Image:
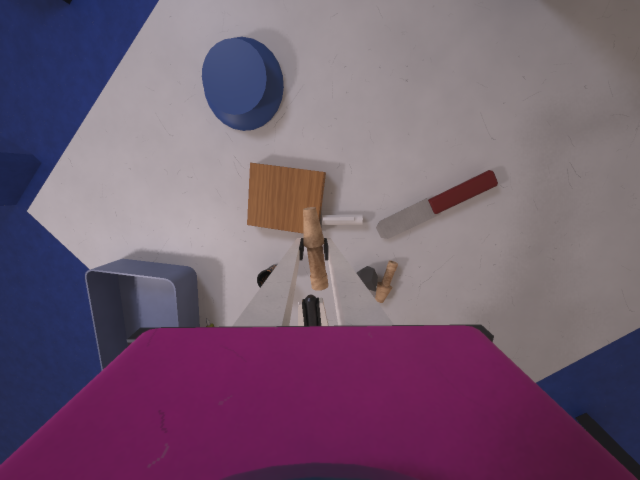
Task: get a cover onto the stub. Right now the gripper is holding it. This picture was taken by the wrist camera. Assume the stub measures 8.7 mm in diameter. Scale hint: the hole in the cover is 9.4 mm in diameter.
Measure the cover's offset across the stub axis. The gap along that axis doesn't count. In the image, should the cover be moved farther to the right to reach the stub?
No
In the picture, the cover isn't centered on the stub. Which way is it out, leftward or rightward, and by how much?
Rightward, 8 mm
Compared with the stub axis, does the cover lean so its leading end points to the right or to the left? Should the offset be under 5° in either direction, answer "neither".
neither
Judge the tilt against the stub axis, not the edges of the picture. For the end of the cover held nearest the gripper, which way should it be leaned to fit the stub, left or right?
right
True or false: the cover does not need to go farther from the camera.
True
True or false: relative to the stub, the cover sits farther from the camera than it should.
True
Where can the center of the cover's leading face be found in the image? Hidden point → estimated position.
[320, 286]
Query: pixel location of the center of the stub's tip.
[310, 296]
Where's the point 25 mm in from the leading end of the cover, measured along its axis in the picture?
[316, 256]
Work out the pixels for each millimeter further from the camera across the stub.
0.6
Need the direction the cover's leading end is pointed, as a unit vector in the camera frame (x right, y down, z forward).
[0.12, 0.96, 0.26]
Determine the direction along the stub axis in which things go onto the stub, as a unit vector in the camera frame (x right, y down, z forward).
[0.07, 0.96, 0.27]
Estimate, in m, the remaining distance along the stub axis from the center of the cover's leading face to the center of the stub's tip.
0.003 m
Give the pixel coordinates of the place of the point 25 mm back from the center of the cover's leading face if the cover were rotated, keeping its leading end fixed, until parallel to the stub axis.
[317, 256]
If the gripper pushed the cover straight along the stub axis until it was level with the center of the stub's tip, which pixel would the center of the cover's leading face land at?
[320, 289]
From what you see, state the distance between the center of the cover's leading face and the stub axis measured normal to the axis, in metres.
0.012
